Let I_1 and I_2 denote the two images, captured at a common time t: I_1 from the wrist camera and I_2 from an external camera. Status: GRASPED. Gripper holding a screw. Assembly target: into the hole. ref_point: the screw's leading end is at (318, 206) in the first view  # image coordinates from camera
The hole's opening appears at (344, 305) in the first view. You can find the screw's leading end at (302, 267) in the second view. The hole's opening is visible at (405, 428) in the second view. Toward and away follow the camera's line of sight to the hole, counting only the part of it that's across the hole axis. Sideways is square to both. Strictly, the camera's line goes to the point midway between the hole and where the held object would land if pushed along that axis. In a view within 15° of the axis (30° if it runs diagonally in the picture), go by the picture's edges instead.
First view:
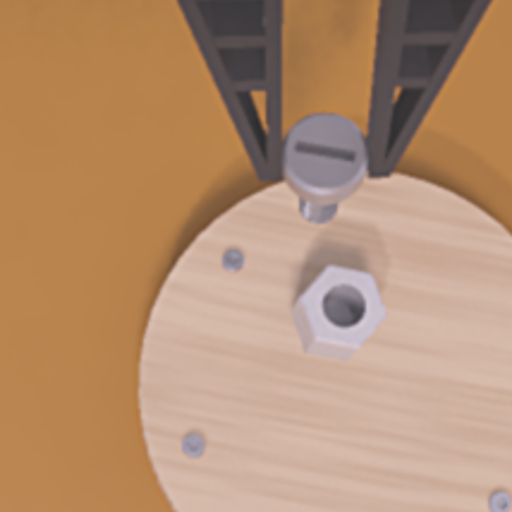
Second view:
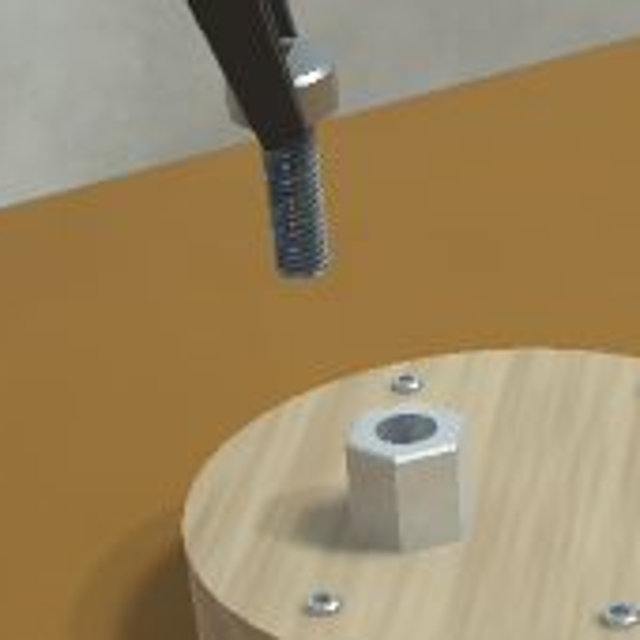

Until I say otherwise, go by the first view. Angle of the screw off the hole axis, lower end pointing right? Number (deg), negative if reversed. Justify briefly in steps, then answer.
Lower end at (318, 206)
20 mm back along its center line: (324, 159)
If it were straight, that would be at (339, 160)
The difference has a component of 13.8 px left
At about 7.59 px/mm, that's 13.8 / 7.59 = 1.8 mm
Its rear end leans asin(1.8 / 20) = 5° that way, so its lower end points right
Answer: 5
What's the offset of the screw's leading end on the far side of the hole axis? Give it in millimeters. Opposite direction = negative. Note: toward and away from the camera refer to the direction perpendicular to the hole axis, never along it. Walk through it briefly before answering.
The first view: lower end at (318, 206), hole at (344, 305)
The second view: lower end at (302, 267), hole at (405, 428)
Let g be the gap along the axis, d the offset away from the first view's camera, and s the offset to the right in the first view
s ≈ -11.5 mm
In the first view it looks 9.4 mm out along the axis: 0.27 g + 0.96 d + 0.11 s = 9.4
In the second view it looks 18.0 mm out along the axis: 0.89 g + 0.24 d + 0.4 s = 18.0
Solving: g = 24.2 mm, d = 4.3 mm
Answer: 4.3
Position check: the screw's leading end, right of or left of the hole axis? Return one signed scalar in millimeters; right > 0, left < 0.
-11.5
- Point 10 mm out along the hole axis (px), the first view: (354, 292)
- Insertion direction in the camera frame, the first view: [-0.09, 0.36, 0.93]
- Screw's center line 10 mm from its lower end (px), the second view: (292, 180)
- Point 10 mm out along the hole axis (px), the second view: (400, 350)
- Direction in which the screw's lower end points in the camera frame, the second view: [0.09, 0.73, 0.68]
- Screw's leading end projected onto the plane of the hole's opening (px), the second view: (322, 466)
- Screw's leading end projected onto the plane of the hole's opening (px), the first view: (298, 248)
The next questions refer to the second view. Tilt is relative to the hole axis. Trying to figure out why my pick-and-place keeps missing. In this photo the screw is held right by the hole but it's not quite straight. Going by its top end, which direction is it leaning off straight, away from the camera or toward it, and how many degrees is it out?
Toward the camera, 6°
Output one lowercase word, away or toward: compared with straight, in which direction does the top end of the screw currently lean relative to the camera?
toward
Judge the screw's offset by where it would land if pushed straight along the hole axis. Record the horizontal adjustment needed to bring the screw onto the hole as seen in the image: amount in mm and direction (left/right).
10.0 mm right
